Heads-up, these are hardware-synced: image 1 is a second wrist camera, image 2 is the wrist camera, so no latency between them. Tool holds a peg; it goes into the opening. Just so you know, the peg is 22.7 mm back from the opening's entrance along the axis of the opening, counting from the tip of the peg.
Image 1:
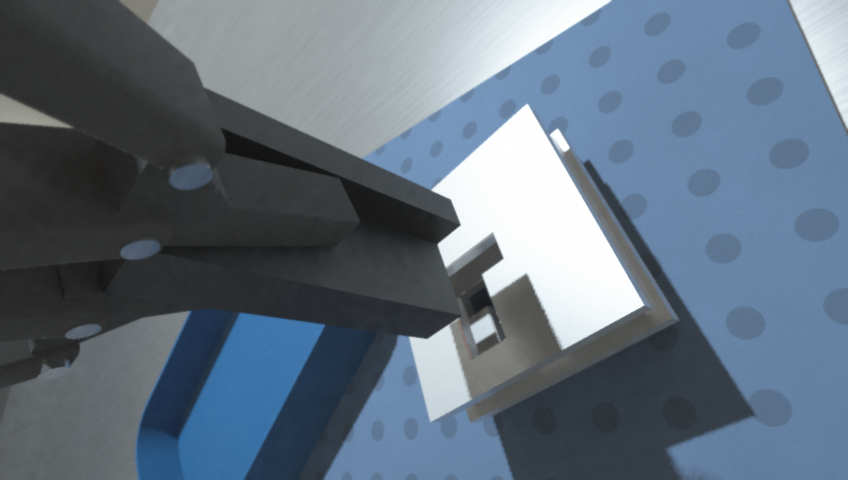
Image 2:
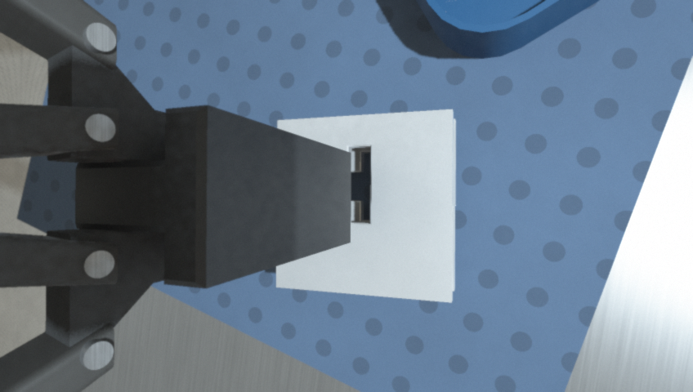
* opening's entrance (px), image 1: (471, 301)
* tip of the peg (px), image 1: (431, 277)
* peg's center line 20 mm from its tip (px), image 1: (373, 261)
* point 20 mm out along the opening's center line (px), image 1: (425, 289)
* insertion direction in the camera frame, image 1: [0.70, 0.26, 0.67]
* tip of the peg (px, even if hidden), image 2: (311, 197)
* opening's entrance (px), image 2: (333, 184)
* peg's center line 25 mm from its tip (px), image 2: (275, 197)
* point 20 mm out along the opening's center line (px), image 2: (314, 183)
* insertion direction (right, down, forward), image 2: [0.32, 0.01, 0.95]
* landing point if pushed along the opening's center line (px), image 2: (333, 197)
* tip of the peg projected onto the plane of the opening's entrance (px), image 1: (483, 293)
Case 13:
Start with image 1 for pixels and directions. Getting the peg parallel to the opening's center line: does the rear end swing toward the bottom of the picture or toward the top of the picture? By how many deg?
1.2 deg up
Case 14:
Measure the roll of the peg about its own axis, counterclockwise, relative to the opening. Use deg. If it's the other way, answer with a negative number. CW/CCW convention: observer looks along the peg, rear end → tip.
0.0
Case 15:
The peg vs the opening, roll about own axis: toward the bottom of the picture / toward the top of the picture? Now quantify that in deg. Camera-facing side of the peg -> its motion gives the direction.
0.0 deg
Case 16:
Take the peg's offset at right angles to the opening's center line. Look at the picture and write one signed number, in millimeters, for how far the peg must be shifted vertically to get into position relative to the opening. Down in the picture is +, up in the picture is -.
+3.5 mm
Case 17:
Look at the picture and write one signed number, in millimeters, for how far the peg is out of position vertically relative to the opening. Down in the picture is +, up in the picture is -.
-3.5 mm
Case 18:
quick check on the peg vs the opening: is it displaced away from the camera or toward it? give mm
toward the camera, 3.8 mm
